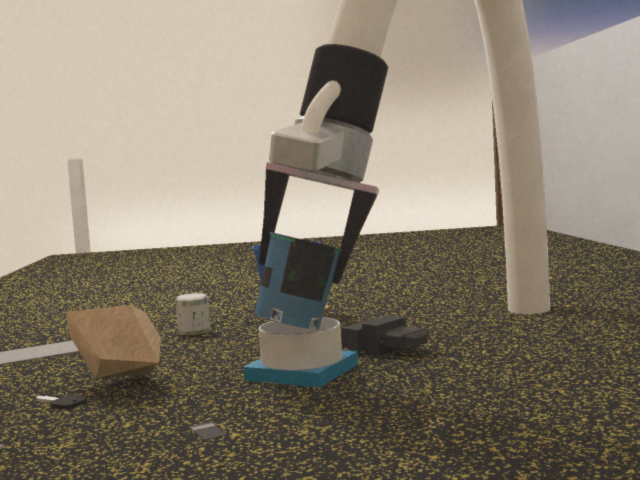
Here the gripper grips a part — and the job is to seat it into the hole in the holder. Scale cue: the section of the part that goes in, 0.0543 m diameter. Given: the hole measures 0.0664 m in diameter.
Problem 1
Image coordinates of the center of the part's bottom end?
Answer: (286, 321)
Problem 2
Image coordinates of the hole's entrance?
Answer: (299, 325)
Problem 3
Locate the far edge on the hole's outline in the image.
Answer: (298, 317)
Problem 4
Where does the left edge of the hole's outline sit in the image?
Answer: (260, 327)
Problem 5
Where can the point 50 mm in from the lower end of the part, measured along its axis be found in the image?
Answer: (301, 261)
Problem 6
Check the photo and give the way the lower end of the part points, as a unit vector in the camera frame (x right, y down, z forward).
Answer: [-0.24, 0.97, -0.02]
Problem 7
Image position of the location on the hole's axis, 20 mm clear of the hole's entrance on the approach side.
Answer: (297, 301)
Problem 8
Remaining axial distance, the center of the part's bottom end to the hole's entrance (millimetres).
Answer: 8.7 mm
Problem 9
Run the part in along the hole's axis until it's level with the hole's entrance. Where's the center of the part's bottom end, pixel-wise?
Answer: (287, 331)
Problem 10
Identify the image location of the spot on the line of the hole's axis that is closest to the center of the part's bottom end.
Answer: (298, 315)
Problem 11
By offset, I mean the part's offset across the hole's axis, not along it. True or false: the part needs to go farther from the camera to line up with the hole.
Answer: True
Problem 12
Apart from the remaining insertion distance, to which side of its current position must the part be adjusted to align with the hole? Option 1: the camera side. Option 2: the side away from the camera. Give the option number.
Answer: 2
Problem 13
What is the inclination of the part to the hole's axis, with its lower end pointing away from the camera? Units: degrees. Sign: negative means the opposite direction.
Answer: -6.1
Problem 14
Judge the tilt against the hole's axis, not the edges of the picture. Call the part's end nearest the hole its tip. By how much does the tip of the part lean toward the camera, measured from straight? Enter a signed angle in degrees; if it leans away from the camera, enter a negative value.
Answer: 6.1°
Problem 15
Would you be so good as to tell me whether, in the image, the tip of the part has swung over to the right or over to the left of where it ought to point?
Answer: It has swung 17.5° over to the left.
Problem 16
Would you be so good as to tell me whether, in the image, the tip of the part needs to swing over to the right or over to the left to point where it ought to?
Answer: It needs to swing 17.5° over to the right.
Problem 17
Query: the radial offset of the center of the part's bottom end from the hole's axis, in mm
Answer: 24.9 mm
